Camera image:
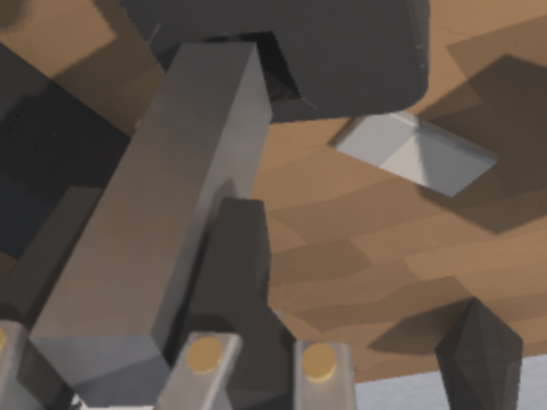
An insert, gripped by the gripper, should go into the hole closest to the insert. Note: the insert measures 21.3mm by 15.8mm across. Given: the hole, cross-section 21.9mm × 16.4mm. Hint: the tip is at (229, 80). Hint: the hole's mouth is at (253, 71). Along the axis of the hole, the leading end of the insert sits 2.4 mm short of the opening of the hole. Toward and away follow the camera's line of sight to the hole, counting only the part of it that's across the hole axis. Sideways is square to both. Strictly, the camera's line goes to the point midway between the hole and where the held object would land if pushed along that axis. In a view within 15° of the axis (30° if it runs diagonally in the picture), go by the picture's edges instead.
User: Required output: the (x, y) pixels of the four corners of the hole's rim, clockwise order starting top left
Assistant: (199, 39), (272, 31), (301, 99), (236, 105)
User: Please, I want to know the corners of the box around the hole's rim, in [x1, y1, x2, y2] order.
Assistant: [199, 31, 301, 105]
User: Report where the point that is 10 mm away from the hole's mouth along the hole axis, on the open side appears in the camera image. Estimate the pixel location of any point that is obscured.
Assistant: (242, 103)
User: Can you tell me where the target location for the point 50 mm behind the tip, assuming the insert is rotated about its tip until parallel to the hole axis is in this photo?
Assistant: (154, 295)
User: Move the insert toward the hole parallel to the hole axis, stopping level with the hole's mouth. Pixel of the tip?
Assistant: (232, 73)
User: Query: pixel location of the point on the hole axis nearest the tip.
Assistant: (250, 78)
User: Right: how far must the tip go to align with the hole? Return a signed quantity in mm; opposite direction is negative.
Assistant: +4
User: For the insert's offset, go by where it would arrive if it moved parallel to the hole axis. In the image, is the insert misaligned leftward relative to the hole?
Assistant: Yes
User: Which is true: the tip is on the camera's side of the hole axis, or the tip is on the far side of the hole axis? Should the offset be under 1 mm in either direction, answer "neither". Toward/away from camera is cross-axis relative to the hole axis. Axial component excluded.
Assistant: far side
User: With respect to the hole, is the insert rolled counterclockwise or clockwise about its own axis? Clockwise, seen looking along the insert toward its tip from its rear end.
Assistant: clockwise
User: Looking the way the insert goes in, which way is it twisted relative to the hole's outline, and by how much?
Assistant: Clockwise, 7°
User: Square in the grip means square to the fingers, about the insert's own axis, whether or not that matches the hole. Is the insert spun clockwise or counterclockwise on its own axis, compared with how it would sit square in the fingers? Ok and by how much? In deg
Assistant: counterclockwise, 7 deg
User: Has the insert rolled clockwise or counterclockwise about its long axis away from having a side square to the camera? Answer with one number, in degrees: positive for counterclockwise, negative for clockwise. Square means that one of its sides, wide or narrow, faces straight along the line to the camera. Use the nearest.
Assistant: +27
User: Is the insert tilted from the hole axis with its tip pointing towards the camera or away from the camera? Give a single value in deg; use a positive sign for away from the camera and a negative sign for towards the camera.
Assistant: +6
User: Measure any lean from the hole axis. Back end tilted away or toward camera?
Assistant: toward
